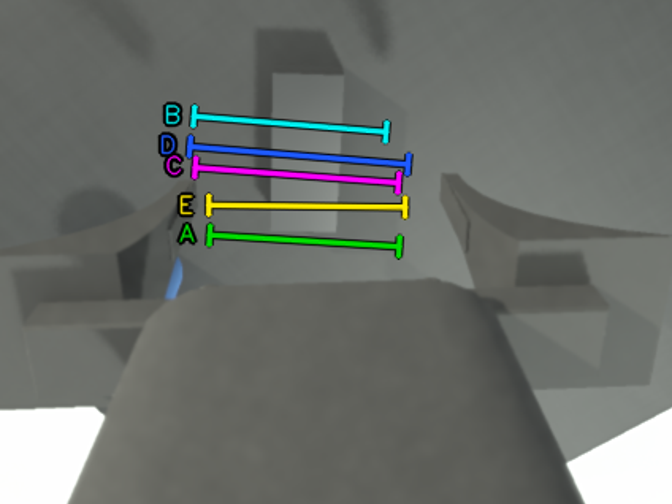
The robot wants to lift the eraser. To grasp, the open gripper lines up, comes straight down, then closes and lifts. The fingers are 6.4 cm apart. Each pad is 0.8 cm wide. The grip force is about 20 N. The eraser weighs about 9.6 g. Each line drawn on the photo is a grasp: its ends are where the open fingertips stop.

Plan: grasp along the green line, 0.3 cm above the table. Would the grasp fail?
Yes
